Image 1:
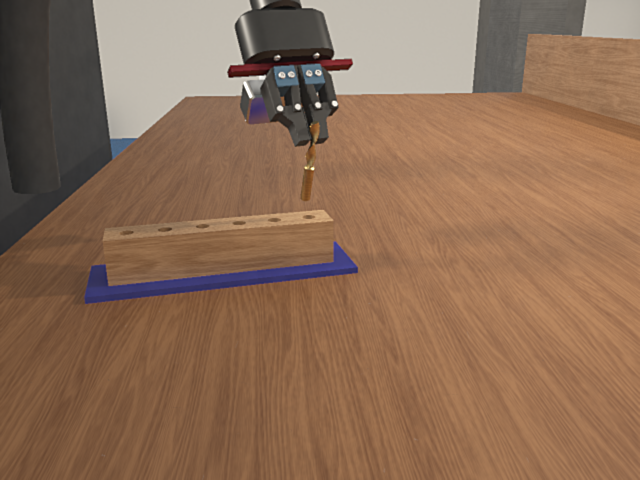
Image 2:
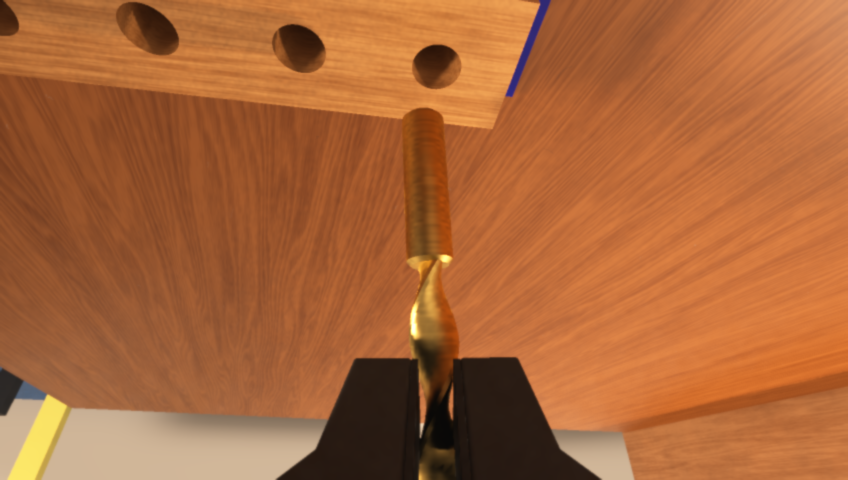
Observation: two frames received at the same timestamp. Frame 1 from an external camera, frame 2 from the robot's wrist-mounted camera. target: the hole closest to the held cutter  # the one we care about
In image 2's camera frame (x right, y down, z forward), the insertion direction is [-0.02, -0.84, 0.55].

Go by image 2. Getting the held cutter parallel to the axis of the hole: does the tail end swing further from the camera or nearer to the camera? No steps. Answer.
nearer

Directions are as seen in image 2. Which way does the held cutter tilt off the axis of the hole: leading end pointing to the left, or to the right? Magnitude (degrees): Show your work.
Leading end at (422, 117)
50 mm back along its center line: (435, 376)
If it were straight, that would be at (428, 364)
The difference has a component of 5.4 px to the right
At about 6.64 px/mm, that's 5.4 / 6.64 = 0.8 mm
Its tail end leans asin(0.8 / 50) = 1° that way, so its leading end points to the left
Answer: 1 degree left

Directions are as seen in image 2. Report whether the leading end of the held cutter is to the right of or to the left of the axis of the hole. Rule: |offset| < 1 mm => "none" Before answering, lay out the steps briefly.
Leading end at (422, 117), hole at (436, 67)
Gap along the axis ≈ 16.2 mm
Pushed straight in, it lands at (421, 69)
Its miss has a component of 15.3 px to the left
Scale that way ≈ 4.44 px/mm
Offset = 15.3 / 4.44 = 3.4 mm
Answer: left

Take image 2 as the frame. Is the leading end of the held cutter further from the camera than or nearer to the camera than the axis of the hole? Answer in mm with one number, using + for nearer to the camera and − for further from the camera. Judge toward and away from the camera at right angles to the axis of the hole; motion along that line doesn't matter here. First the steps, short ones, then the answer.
Image 2: leading end at (422, 117), hole at (436, 67)
Image 1: leading end at (305, 199), hole at (308, 217)
Let g be the gap along the axis, d the offset away from image 2's camera, and s the offset to the right in image 2
s ≈ -3.4 mm
In image 2 it looks 9.1 mm out along the axis: 0.56 g + 0.83 d + 0.03 s = 9.1
In image 1 it looks 14.9 mm out along the axis: 0.95 g - 0.28 d + 0.13 s = 14.9
Solving: g = 16.2 mm, d = 0.2 mm
Answer: -0.2
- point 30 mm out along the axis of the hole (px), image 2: (442, 166)
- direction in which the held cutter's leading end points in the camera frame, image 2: [-0.05, -0.95, 0.32]
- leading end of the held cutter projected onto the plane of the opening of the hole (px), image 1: (305, 217)

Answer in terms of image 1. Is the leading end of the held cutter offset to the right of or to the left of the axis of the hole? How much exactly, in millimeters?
3.0 mm left
